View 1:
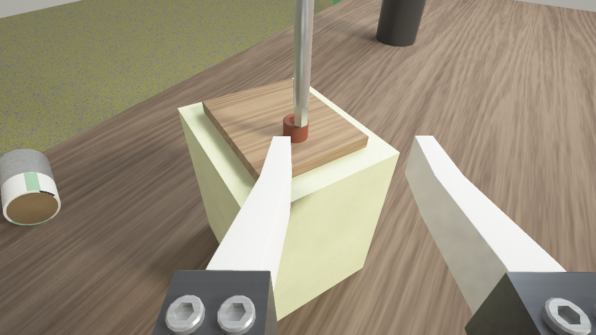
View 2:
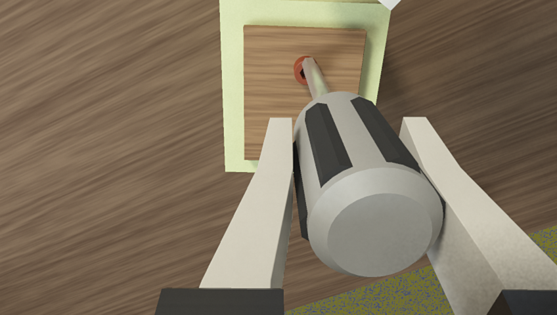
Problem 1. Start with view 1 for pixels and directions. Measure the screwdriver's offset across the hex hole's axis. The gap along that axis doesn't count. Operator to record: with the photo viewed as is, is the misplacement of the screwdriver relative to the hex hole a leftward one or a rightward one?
Rightward

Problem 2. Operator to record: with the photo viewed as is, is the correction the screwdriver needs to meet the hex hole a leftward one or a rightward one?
Leftward

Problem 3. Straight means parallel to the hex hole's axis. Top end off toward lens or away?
toward

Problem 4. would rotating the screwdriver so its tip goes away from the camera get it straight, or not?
no

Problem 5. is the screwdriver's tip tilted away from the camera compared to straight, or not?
yes

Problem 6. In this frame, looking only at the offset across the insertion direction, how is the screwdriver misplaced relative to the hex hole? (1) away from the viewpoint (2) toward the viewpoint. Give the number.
2
